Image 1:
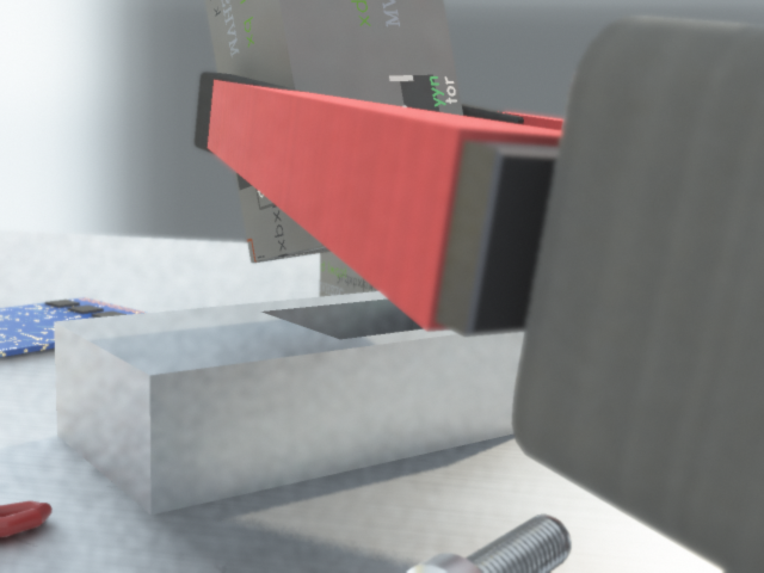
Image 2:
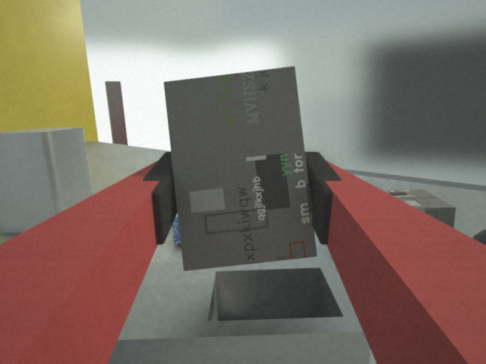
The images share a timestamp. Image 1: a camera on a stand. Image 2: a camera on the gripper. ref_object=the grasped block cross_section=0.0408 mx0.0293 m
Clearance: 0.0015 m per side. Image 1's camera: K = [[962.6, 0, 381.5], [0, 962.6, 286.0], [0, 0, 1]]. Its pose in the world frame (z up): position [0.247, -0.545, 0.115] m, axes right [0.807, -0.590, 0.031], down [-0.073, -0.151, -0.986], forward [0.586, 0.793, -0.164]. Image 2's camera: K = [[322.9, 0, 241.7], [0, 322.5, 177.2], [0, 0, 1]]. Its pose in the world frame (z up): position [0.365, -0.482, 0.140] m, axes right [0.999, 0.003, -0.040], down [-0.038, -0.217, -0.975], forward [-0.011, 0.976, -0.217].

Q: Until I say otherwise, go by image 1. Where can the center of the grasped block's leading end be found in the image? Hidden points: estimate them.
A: (366, 243)

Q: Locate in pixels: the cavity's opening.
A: (381, 315)

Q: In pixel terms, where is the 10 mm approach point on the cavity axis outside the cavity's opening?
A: (382, 271)

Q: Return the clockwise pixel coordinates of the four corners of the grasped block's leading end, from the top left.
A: (251, 263), (322, 247), (481, 223), (401, 241)

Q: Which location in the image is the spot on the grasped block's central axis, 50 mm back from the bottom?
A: (326, 13)

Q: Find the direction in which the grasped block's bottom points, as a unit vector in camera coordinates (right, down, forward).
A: [0.17, 0.99, 0.01]

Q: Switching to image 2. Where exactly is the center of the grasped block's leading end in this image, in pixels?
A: (250, 253)

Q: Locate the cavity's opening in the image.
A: (271, 290)

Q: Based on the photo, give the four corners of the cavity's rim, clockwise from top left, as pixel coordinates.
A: (215, 271), (320, 267), (343, 316), (207, 321)

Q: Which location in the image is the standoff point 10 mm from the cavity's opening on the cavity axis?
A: (270, 266)

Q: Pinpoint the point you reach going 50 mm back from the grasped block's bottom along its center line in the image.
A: (234, 112)

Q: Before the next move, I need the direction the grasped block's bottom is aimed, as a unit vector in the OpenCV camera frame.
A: [0.11, 0.99, -0.02]

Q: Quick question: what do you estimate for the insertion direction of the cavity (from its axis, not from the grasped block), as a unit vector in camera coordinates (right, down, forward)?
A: [0.04, 0.98, 0.22]

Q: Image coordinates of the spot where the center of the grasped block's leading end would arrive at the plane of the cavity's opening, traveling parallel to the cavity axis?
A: (251, 297)

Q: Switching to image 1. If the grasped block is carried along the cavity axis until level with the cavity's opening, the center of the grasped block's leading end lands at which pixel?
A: (364, 321)

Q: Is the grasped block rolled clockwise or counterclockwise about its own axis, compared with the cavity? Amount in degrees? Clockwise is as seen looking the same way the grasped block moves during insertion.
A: 0°

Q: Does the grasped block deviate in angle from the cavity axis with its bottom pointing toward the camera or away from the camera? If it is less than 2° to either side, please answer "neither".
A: Toward

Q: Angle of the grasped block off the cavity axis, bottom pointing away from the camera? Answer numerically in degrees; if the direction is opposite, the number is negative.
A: -9

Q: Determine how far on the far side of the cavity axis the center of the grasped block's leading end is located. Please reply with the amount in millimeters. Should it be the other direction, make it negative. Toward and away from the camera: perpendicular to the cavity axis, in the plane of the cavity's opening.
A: -7
